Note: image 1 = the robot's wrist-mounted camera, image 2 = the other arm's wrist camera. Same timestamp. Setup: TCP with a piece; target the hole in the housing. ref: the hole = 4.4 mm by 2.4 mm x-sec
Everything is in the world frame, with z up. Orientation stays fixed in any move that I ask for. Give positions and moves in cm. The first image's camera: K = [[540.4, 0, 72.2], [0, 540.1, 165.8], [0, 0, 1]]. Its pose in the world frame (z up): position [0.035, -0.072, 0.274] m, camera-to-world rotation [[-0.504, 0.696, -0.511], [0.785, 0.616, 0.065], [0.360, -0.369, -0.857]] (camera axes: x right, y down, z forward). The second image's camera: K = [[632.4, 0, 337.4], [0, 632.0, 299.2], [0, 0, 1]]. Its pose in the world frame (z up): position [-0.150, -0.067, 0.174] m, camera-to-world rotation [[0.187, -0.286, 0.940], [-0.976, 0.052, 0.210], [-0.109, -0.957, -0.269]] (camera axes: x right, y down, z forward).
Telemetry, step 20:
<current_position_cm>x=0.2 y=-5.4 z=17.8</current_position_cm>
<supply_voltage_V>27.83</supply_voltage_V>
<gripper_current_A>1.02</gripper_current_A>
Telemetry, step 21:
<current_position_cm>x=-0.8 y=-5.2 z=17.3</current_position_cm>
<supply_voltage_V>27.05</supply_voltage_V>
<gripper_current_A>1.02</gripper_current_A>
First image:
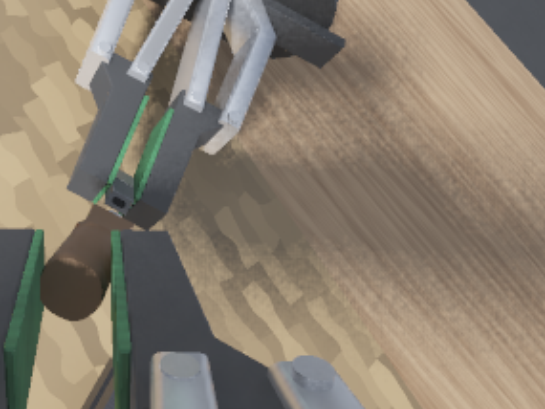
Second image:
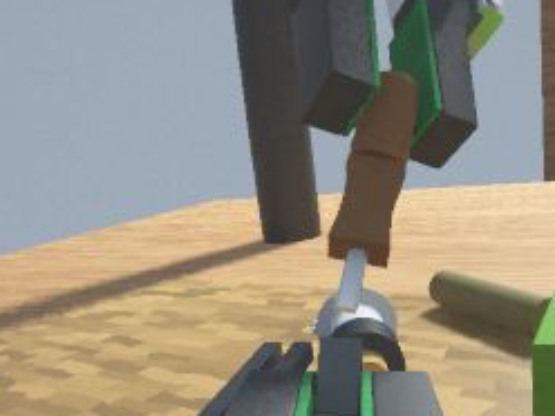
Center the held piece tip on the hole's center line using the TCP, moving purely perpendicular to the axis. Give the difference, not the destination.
x=-0.1 y=0.0 z=0.1
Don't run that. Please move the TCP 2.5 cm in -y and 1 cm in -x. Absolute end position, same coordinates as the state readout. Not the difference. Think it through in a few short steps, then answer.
Now at x=-0.8 y=-5.2 z=17.3
Move by x=-1.0 y=-2.5 z=0.0
x: -0.8 - 1.0 = -1.8
y: -5.2 - 2.5 = -7.7
z: 17.3 + 0.0 = 17.3
Answer: x=-1.8 y=-7.7 z=17.3
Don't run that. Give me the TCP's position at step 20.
x=0.2 y=-5.4 z=17.8
